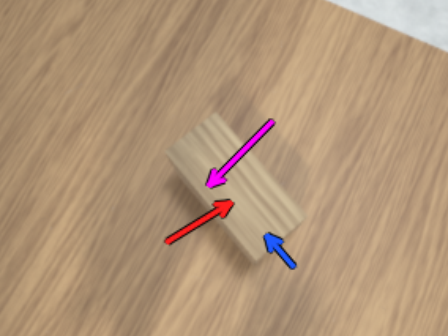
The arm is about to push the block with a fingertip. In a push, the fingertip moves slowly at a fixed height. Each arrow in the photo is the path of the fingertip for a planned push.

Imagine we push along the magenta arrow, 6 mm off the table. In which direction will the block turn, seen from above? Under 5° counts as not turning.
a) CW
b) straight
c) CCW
c
